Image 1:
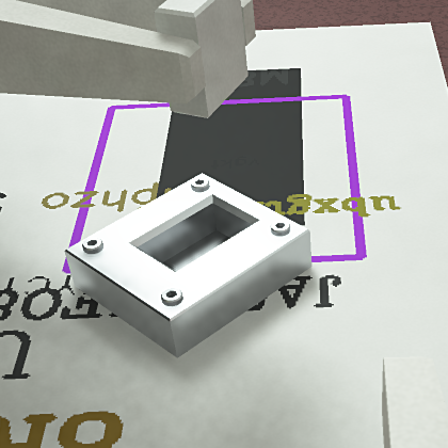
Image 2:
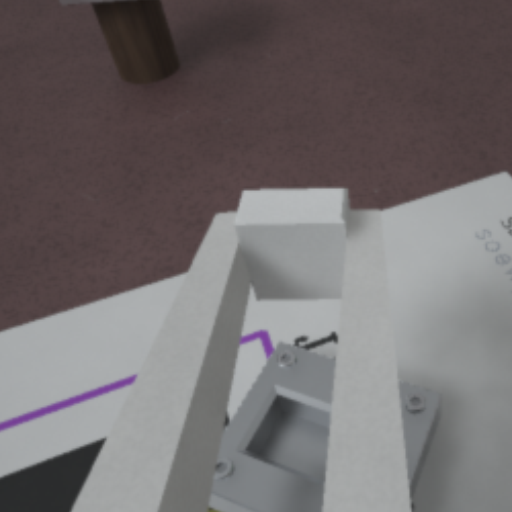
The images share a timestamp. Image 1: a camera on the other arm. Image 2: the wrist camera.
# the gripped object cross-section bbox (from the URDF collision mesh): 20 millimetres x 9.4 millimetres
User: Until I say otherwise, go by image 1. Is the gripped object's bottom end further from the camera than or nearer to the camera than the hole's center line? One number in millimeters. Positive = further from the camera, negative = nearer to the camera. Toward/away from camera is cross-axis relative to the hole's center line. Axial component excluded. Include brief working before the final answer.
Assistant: Image 1: leading end at (210, 95), hole at (194, 231)
Image 2: leading end at (307, 284), hole at (307, 435)
Let g be the gap along the axis, d the offset away from image 1's camera, and s the offset to the right in image 1
s ≈ 8.6 mm
In image 1 it looks 29.2 mm out along the axis: 0.82 g + 0.57 d - 0.01 s = 29.2
In image 2 it looks 8.2 mm across the axis (right is positive): -0.98 d - 0.21 s = 8.2
Solving: g = 42.8 mm, d = -10.2 mm
So: -10.2

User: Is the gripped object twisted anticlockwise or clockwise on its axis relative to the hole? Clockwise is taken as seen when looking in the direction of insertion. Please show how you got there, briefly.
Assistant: Across its leading end, its midline runs from (194, 92) to (226, 98)
Matched to the hole, that would run from (198, 90) to (222, 101)
So it's rolled about 21° anticlockwise
So: anticlockwise

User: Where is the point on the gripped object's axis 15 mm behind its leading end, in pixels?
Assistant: (201, 30)

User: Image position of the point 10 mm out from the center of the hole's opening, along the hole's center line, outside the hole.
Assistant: (189, 199)

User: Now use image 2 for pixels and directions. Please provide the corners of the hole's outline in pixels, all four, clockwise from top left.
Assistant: (276, 390), (370, 424), (343, 486), (243, 447)

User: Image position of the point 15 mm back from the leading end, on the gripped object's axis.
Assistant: (298, 234)

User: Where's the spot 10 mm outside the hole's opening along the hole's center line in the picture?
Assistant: (302, 415)

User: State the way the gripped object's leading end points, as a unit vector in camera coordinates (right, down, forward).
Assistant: [0.03, 0.72, 0.70]

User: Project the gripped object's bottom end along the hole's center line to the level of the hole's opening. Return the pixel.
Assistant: (328, 389)

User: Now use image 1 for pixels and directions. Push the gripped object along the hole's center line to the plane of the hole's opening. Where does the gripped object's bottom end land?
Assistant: (230, 249)

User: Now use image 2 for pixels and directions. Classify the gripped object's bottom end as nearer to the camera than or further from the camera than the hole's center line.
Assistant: further

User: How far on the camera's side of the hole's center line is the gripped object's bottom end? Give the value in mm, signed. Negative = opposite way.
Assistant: -10.9
